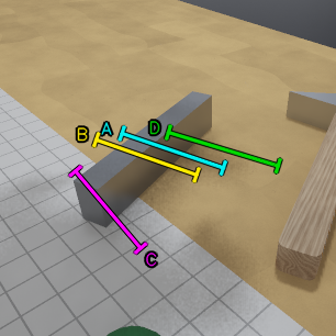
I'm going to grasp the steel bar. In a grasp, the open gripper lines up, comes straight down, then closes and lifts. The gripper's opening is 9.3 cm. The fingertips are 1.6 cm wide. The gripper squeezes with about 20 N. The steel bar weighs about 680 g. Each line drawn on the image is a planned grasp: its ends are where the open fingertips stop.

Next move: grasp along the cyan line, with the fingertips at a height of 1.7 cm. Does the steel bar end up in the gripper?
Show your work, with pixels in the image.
Open fingertips: (122, 133) and (223, 167)
Way in: clear.
The fingers overlap it by 1.4 cm from their tips.
Width at the pads: 1.8 cm
Once gripped, the pads press on it head-on.
Weight: about 680 g
Center of mass: (156, 148), 0.2 cm horizontally from the middle of where it's gripped
The pads can hold that.
Answer: Yes.
